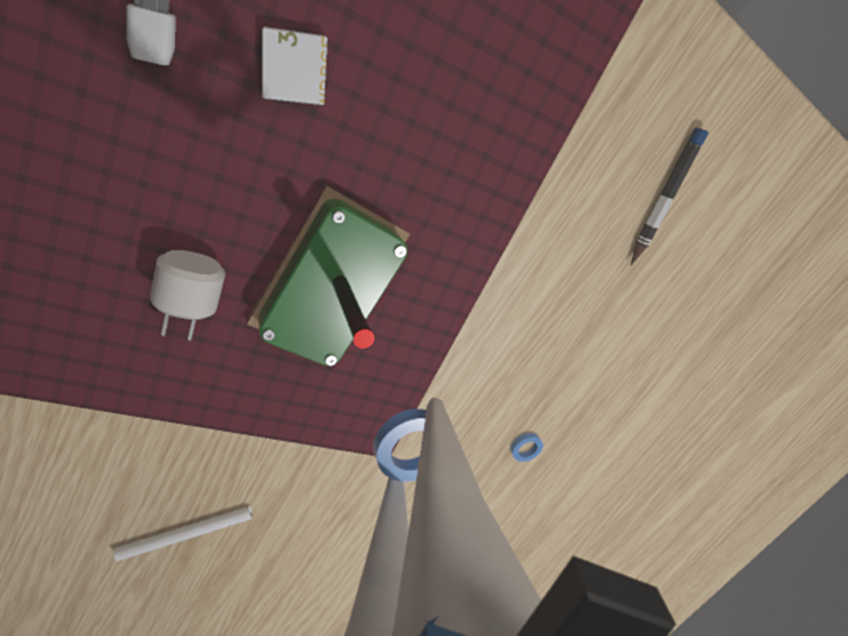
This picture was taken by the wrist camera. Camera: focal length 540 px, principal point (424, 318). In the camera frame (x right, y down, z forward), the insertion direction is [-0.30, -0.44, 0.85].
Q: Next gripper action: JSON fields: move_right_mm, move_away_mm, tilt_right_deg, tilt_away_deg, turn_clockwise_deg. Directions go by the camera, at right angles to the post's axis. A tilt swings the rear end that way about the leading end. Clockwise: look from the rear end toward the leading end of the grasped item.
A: {"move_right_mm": -1.2, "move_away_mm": -1.0, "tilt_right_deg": 0, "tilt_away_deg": 0, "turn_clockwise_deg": 0}
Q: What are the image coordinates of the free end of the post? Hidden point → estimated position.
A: (363, 339)
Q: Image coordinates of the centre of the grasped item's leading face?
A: (410, 440)
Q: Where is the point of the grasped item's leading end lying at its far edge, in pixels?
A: (421, 465)
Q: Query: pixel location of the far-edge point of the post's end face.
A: (367, 346)
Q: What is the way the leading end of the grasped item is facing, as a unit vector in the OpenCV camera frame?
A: [-0.29, -0.45, 0.85]
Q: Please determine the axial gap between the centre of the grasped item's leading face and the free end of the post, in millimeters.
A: 68
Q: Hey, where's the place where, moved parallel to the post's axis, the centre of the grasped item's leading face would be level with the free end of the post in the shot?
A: (367, 339)
